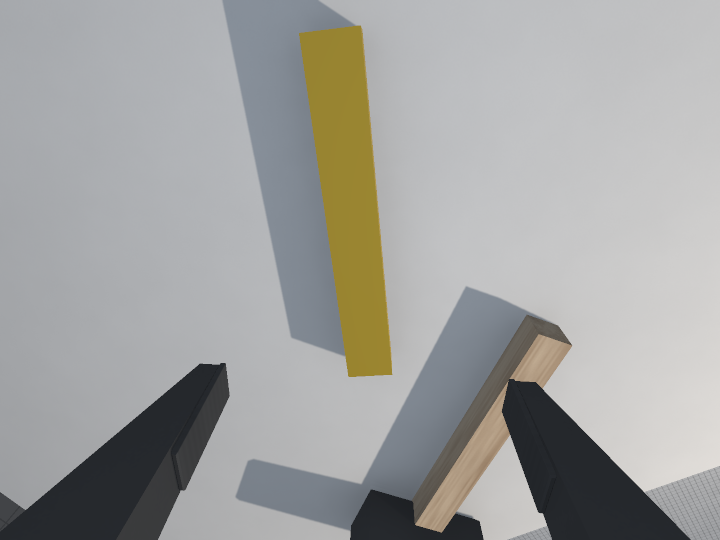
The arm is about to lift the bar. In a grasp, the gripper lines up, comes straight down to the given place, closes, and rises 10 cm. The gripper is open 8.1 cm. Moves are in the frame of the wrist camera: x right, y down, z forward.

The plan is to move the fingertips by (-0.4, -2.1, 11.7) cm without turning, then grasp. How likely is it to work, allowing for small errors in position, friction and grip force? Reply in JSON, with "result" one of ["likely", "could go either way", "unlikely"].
{"result": "could go either way"}

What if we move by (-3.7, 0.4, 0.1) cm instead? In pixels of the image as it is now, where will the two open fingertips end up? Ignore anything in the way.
(105, 390) and (377, 405)

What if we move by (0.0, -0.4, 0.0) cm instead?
(228, 364) and (504, 379)
